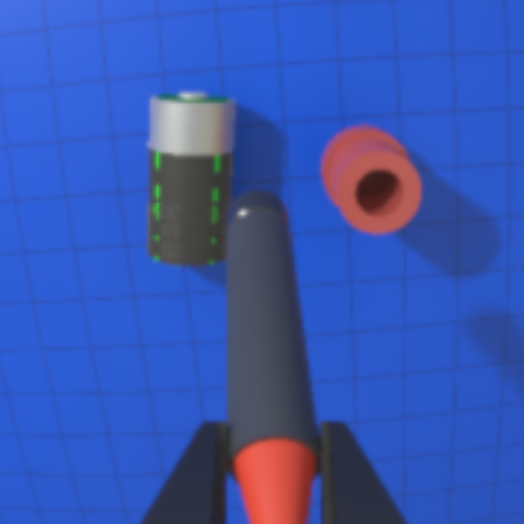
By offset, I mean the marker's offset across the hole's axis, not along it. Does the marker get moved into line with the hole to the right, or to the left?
right
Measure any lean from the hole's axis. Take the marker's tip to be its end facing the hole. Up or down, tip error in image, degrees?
Up 15°
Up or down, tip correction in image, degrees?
Down 15°
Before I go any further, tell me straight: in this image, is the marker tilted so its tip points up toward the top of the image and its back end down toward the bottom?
Yes
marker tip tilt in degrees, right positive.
-3
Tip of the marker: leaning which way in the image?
Left
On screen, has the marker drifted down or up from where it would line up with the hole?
Up
